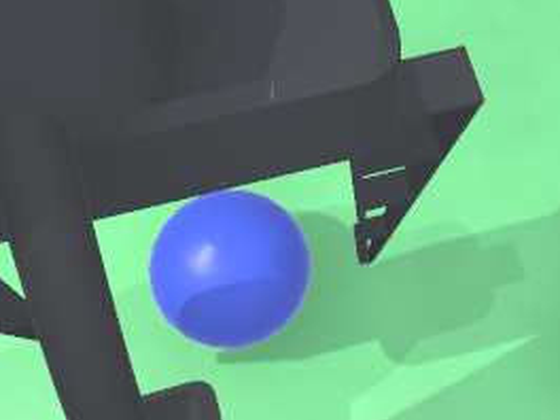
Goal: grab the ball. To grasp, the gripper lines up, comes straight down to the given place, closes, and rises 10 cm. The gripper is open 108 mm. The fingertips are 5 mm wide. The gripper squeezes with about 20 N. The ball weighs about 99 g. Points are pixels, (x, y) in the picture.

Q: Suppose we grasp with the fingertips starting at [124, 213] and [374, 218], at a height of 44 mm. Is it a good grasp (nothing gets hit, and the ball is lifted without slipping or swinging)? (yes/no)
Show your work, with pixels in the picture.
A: Way in: clear.
The fingers overlap it by 18 mm from their tips.
They meet a corner or a slope.
That's too steep for friction to hold.
Answer: no
